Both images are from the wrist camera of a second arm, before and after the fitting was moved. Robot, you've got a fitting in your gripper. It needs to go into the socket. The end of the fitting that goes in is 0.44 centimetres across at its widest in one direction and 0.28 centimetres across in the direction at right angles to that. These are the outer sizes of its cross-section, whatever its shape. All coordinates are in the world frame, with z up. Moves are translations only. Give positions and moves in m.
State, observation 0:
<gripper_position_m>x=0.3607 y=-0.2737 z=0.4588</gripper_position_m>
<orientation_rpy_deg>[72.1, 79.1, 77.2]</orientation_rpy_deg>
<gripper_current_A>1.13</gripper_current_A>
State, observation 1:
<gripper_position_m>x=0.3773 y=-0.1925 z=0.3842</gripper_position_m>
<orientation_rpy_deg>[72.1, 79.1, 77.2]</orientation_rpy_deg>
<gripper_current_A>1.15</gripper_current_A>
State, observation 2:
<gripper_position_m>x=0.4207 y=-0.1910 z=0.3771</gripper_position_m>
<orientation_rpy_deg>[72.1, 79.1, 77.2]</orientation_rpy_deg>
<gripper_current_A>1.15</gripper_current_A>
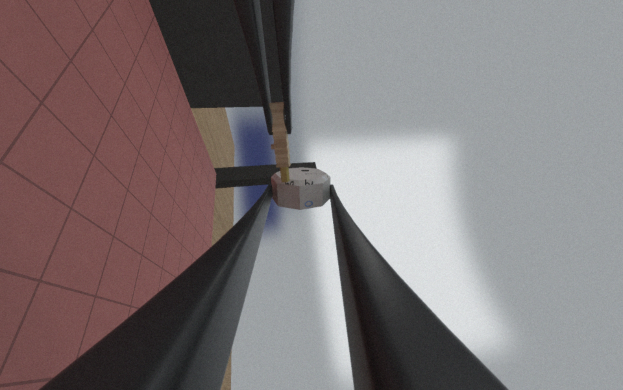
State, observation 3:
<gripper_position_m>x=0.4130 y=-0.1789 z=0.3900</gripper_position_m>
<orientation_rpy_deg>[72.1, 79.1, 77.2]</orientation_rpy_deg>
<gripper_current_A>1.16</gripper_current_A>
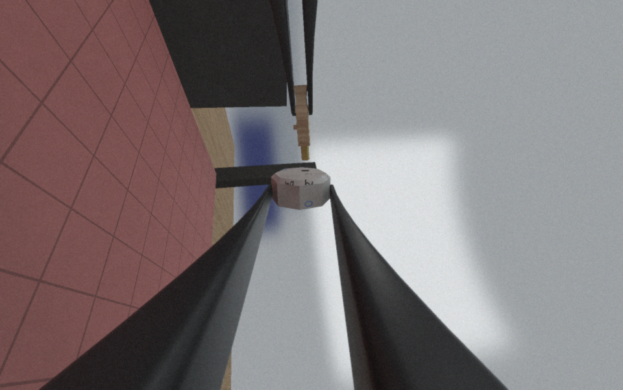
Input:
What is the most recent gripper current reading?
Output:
1.16 A

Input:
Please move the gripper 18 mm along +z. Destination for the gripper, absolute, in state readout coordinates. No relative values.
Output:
x=0.4130 y=-0.1789 z=0.4080
